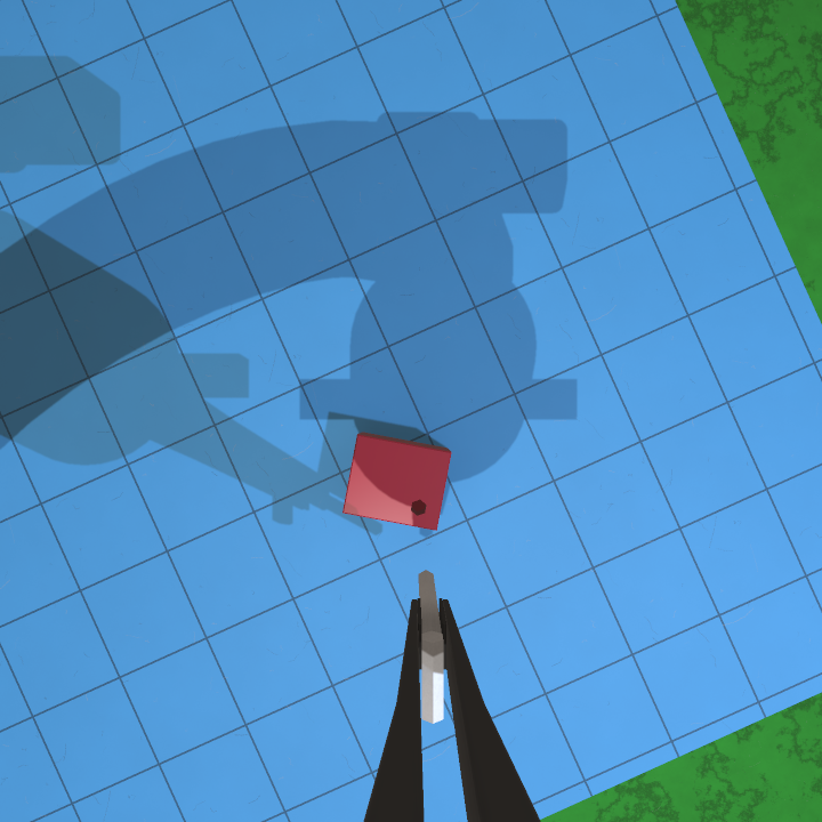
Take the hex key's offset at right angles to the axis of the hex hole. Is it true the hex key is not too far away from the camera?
No
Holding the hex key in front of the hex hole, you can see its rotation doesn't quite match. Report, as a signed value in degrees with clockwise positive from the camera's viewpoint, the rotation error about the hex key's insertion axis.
-11 degrees
